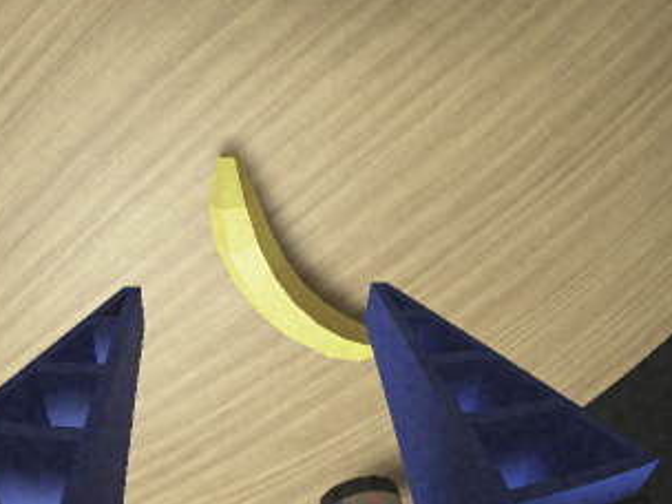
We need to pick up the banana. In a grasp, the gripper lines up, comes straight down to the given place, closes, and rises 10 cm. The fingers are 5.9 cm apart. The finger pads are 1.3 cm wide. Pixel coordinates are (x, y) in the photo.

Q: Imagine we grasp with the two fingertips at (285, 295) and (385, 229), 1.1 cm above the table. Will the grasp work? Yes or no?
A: No
